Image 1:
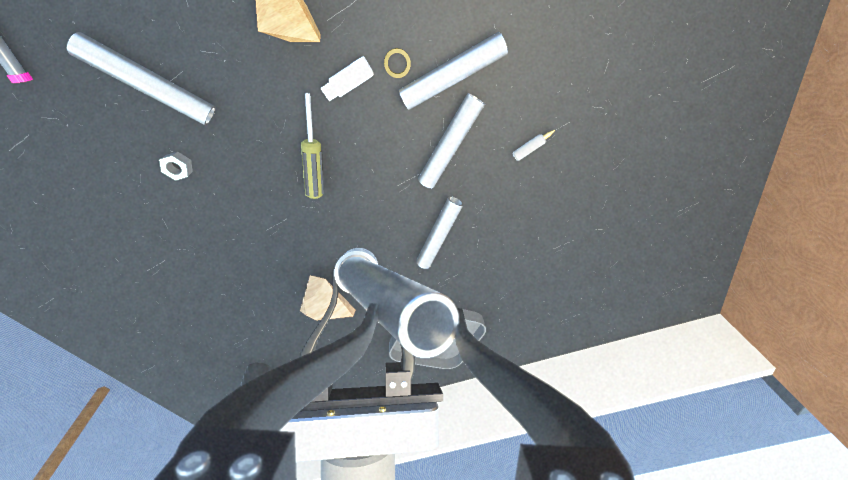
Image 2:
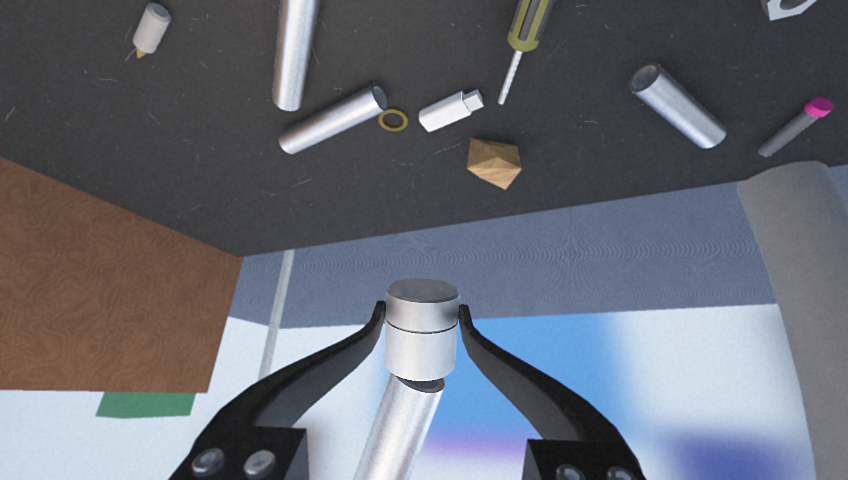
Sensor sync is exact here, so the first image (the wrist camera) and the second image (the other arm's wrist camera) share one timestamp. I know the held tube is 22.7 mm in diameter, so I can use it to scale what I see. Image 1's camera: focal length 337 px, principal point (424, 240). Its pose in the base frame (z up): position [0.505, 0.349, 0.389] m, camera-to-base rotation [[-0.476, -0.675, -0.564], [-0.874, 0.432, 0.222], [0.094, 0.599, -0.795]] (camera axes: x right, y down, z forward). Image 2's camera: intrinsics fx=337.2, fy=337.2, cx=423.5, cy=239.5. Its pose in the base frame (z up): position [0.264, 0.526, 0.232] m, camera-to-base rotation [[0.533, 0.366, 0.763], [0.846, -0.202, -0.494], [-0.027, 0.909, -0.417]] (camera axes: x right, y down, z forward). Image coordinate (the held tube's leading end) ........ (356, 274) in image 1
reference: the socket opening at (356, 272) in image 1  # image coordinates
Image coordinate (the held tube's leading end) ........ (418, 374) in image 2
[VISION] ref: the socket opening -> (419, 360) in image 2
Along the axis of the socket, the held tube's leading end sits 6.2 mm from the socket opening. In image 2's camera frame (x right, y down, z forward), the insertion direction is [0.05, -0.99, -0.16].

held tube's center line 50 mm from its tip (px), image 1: (378, 289)
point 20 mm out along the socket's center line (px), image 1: (354, 277)
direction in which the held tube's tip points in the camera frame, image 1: [-0.41, -0.06, 0.91]
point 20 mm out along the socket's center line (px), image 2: (417, 405)
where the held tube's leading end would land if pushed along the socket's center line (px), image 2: (419, 360)
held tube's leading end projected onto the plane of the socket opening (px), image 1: (356, 272)

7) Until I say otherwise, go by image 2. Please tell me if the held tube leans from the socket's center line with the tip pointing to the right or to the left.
right

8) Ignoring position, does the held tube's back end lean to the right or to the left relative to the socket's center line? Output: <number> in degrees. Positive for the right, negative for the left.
-15.9
